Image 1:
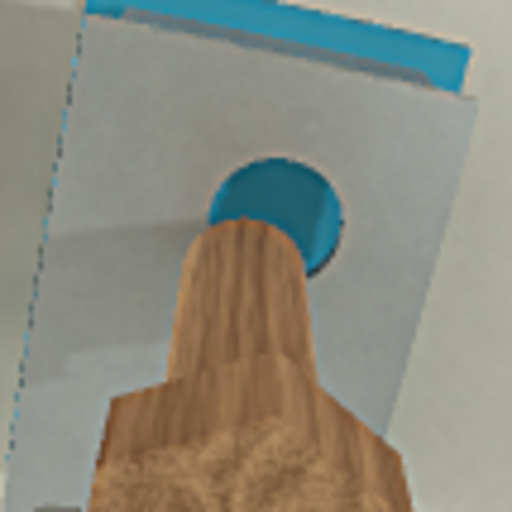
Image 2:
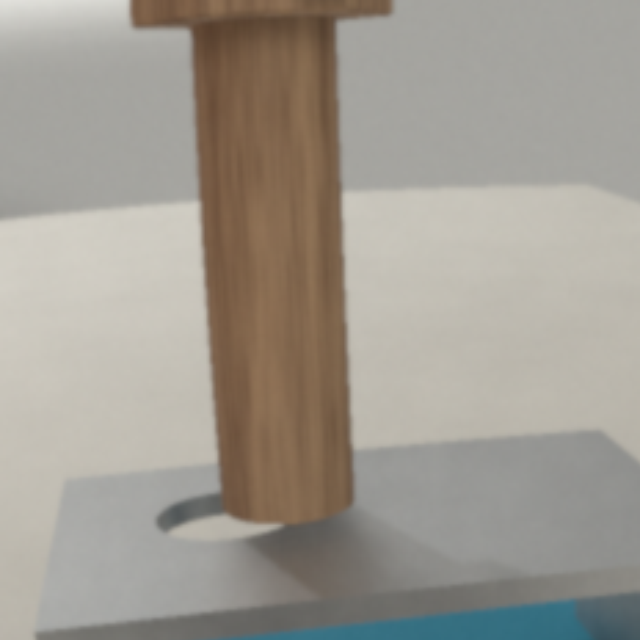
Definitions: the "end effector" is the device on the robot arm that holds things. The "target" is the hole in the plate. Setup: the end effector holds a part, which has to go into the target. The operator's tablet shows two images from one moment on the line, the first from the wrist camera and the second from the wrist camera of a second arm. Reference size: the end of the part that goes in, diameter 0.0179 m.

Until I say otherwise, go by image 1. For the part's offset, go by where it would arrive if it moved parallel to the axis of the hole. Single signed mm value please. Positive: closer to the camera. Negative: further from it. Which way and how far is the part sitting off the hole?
-7.4
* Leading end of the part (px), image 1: (243, 277)
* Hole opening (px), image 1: (275, 223)
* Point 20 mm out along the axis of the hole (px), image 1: (278, 270)
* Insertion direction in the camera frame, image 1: [0.01, -0.36, 0.93]
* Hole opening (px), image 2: (226, 514)
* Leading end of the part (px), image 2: (288, 501)
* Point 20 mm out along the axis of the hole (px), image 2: (214, 371)
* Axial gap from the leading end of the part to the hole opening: 1.9 mm
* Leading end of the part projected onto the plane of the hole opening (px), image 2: (289, 515)
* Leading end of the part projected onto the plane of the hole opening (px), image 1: (243, 273)
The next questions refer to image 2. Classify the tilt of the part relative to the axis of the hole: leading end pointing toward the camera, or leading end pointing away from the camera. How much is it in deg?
0 degrees
